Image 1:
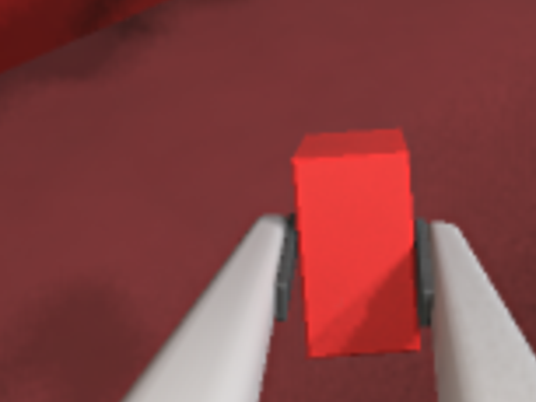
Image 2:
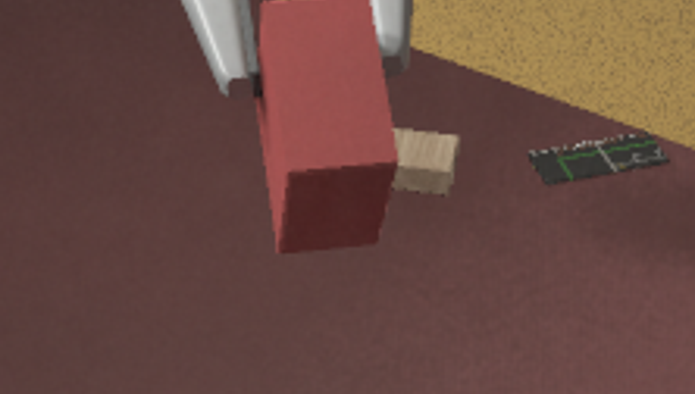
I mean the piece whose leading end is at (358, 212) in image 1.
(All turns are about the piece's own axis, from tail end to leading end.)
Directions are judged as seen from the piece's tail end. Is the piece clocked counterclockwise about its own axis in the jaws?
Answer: Yes
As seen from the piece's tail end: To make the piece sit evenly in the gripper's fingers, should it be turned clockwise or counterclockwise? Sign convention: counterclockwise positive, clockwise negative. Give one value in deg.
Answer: -6.8
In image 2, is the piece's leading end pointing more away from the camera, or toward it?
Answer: Toward
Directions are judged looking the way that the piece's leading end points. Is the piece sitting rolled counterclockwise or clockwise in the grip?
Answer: Counterclockwise
